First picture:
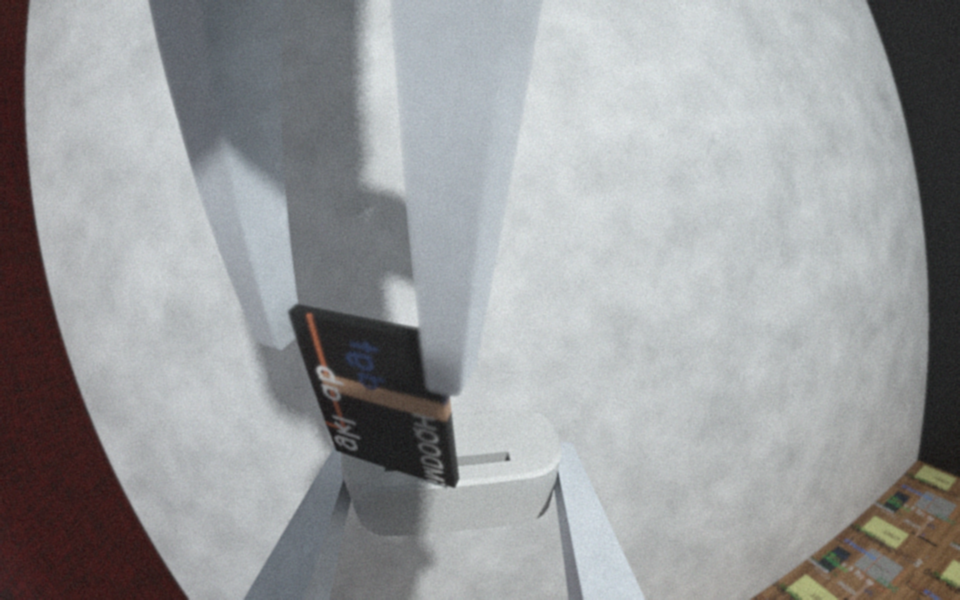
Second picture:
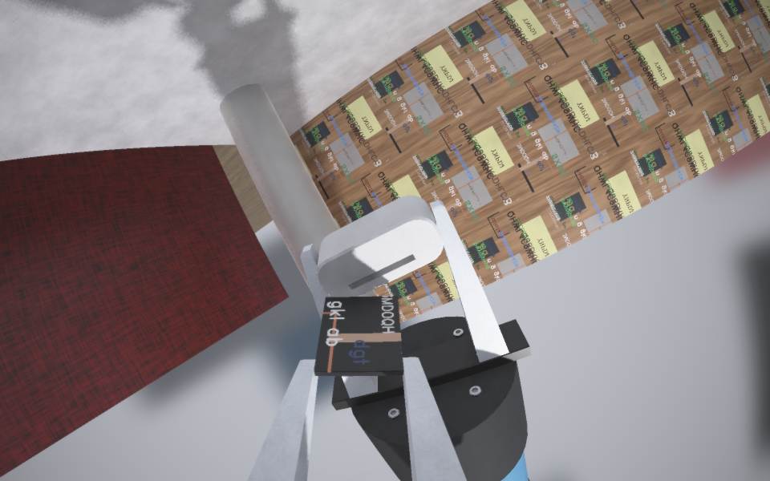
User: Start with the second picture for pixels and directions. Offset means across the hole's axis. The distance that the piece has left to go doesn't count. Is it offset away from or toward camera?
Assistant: Away
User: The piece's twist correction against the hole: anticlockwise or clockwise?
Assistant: The twist correction is anticlockwise.
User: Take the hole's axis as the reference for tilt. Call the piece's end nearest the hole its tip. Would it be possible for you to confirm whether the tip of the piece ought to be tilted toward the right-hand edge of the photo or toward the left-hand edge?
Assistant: It ought to be tilted toward the left-hand edge.
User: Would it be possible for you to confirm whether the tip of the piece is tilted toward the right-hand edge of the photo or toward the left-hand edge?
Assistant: It is tilted toward the right-hand edge.
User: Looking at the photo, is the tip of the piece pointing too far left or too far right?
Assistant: It's pointing too far right.
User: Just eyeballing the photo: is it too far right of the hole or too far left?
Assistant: It's too far left.
